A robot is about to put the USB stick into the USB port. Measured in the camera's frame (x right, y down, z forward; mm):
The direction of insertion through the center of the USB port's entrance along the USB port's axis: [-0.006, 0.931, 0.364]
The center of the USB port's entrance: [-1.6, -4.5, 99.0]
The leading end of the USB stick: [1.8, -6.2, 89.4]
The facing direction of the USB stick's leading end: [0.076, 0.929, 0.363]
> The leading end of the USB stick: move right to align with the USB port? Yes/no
no
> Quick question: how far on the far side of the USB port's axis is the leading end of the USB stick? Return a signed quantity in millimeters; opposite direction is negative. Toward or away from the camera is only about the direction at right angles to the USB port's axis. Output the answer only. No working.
-8.3
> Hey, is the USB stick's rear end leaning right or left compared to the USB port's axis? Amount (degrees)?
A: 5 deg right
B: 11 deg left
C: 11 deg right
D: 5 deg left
D
